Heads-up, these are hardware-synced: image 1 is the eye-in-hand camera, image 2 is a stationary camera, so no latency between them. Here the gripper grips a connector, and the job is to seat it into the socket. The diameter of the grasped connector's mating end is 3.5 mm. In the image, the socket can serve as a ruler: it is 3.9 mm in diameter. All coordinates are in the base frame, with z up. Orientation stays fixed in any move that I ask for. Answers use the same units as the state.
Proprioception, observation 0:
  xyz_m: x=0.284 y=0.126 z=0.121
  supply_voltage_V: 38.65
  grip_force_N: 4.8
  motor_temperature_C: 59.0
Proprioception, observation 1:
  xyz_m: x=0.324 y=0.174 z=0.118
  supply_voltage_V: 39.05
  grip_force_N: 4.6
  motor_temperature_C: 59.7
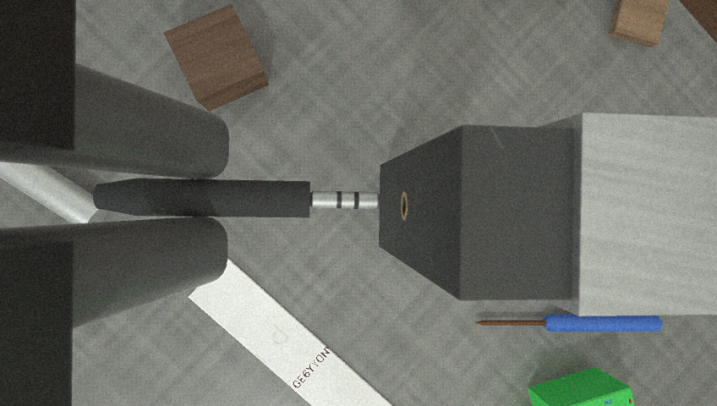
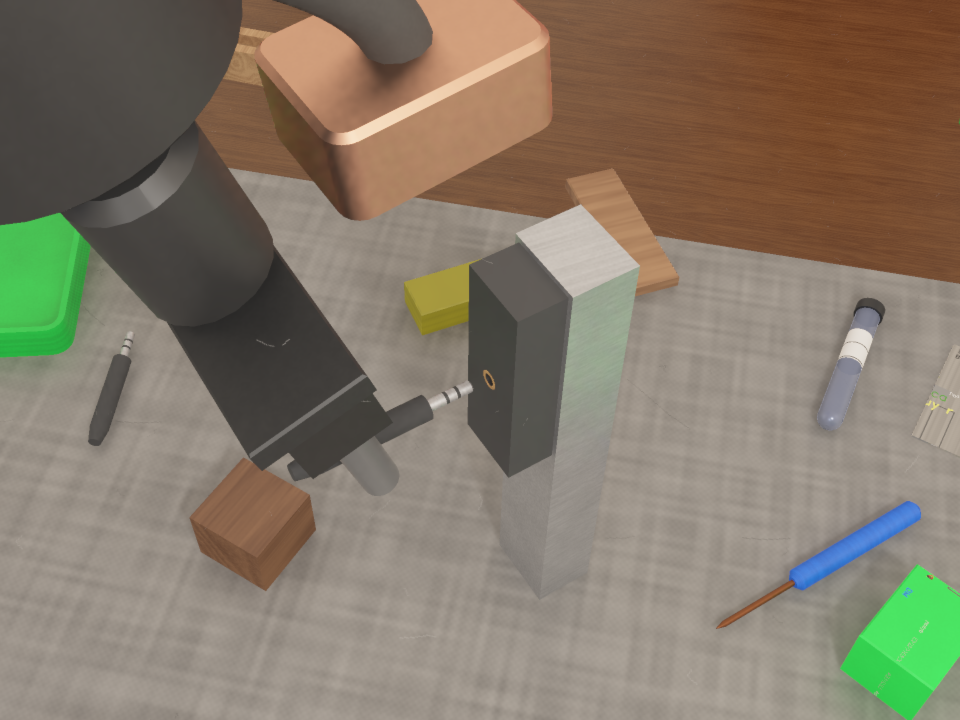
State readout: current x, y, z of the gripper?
x=0.324 y=0.174 z=0.118
